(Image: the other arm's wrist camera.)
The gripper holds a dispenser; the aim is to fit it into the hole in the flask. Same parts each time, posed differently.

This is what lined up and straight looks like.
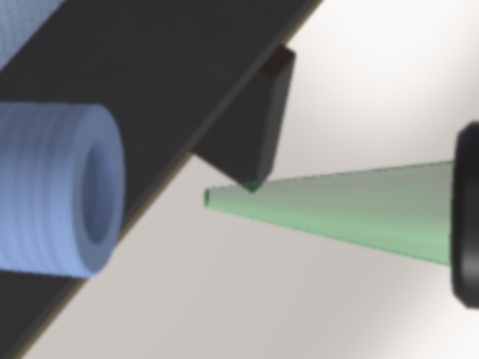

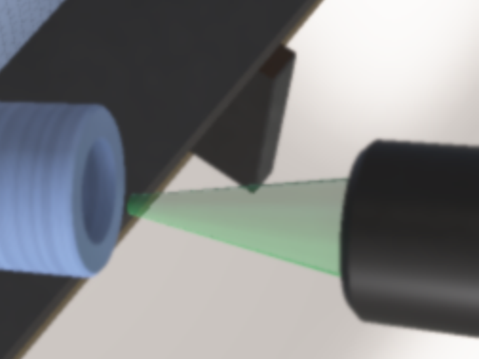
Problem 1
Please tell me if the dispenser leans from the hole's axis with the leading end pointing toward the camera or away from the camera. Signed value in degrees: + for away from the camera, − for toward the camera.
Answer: 5

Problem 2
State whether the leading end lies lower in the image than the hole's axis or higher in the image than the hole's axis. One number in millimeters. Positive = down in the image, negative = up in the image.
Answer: 1

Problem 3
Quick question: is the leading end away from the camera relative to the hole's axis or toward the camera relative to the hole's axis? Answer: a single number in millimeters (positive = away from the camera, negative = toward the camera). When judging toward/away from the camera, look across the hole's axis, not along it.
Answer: 1

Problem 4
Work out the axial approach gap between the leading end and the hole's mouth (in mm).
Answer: 3 mm

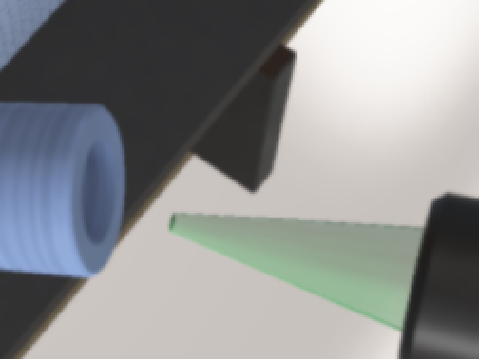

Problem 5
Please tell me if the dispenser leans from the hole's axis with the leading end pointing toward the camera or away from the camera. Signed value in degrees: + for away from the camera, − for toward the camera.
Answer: -3

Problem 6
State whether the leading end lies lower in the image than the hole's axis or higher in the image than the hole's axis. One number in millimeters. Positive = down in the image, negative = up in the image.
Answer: 2

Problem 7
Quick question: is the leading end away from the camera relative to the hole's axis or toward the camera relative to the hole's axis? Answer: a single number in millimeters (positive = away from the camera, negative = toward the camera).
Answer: -1

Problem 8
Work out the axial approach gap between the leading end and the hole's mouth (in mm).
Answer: 7 mm

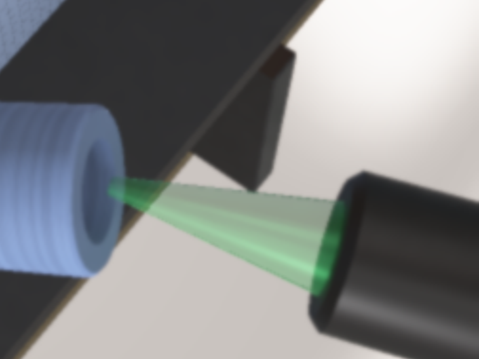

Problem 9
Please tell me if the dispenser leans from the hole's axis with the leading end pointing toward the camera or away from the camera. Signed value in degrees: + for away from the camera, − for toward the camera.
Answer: -16

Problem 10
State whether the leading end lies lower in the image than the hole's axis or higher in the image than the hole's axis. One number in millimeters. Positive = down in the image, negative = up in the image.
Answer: -1

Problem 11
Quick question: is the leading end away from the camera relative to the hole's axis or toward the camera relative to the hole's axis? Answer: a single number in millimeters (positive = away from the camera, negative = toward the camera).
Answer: 2

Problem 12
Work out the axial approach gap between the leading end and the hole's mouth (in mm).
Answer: 0 mm

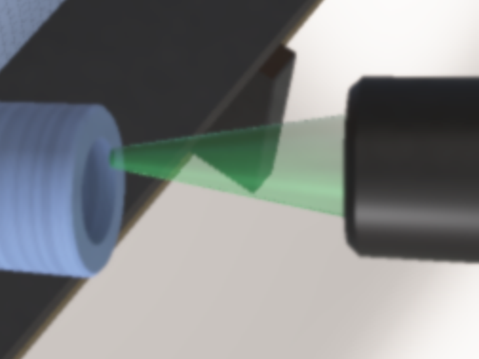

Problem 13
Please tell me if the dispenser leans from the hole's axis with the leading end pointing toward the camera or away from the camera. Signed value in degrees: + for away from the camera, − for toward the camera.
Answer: -4

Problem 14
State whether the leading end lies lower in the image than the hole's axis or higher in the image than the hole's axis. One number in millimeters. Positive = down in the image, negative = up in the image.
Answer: -3

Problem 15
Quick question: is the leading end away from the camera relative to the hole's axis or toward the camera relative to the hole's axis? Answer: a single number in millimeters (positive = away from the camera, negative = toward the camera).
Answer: -2

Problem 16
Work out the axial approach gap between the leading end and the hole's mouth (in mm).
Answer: 2 mm

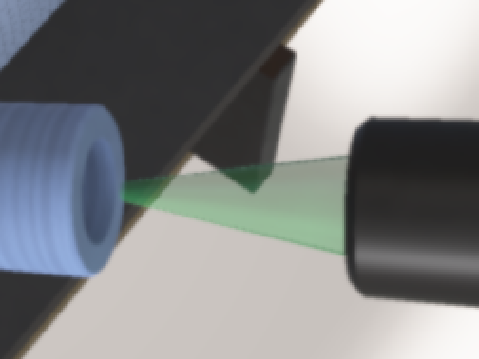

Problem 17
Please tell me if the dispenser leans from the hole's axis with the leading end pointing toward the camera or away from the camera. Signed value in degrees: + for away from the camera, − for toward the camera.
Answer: 0

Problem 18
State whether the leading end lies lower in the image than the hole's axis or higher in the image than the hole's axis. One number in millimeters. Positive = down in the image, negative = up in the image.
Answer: 0

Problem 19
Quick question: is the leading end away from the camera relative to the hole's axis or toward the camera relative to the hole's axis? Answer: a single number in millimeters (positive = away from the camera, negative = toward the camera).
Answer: 0

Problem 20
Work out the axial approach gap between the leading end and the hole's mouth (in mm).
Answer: 2 mm

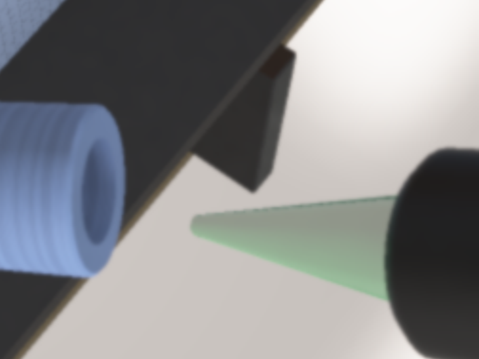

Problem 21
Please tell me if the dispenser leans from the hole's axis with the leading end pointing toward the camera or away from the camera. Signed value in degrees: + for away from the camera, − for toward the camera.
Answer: 22

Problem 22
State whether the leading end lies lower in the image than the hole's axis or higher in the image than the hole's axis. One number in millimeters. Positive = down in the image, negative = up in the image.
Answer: 2

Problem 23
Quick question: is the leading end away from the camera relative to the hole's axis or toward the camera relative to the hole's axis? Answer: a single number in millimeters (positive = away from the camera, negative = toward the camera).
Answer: -6

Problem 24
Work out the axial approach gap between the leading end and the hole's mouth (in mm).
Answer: 11 mm

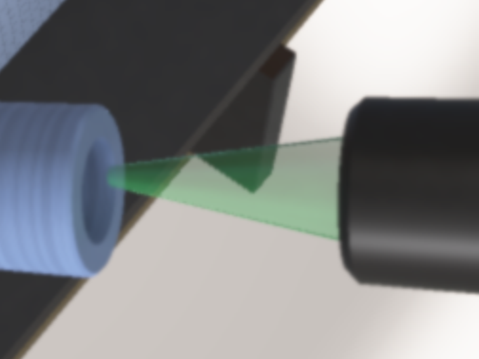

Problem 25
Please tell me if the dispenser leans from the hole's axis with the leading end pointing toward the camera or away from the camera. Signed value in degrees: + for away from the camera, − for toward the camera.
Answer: 0

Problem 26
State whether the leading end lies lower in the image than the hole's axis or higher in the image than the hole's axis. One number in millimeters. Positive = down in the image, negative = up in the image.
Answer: -1

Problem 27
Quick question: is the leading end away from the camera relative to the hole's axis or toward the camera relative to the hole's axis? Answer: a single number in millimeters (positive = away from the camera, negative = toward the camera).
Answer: -4

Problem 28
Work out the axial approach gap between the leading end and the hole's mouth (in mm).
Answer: 2 mm
